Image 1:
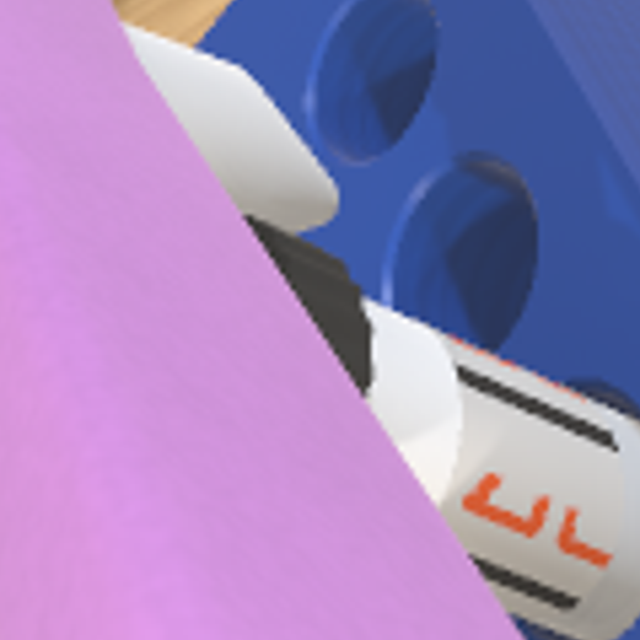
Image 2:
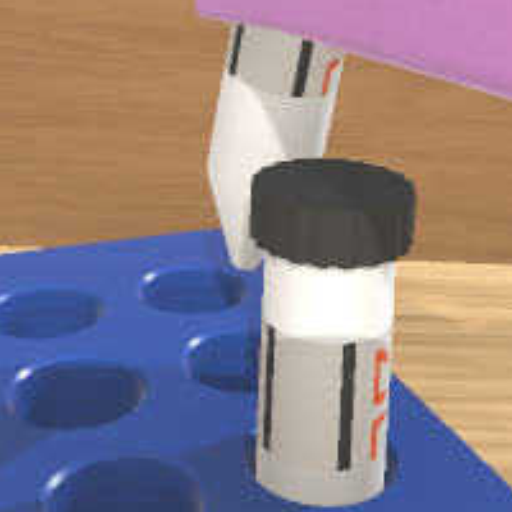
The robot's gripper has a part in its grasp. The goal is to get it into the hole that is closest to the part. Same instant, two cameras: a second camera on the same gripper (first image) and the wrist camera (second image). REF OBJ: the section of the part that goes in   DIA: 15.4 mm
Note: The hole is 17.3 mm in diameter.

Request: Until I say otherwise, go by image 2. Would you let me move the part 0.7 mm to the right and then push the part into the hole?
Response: Not yet. Tilt the part's rear end 8 degrees to the left and 11 degrees further from the camera, pivoting on its tip. Then make that move, and push it straight in.
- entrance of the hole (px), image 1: (457, 261)
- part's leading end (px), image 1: (320, 200)
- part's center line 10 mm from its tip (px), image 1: (236, 171)
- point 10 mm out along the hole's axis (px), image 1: (364, 218)
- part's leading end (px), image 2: (244, 261)
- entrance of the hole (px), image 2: (246, 357)
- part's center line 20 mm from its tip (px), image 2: (269, 135)
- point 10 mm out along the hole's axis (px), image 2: (248, 290)
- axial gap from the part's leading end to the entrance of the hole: 14.0 mm
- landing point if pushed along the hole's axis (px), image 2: (240, 356)
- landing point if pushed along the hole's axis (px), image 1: (450, 261)
